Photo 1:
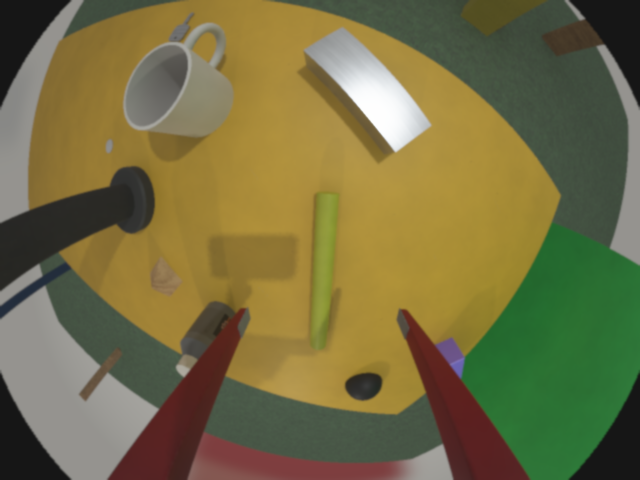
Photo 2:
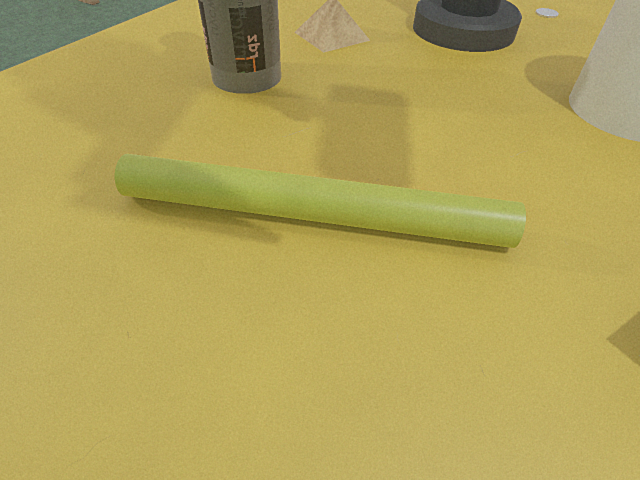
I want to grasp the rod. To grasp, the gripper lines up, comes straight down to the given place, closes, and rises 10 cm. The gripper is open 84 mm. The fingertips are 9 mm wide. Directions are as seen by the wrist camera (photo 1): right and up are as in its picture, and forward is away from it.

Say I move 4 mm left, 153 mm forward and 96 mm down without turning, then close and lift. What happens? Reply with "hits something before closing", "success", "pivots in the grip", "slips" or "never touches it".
success

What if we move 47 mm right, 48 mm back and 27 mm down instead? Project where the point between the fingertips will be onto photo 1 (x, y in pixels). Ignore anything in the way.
[435, 400]

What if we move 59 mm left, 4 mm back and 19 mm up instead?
[216, 281]

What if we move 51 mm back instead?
[326, 368]

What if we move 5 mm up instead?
[323, 307]
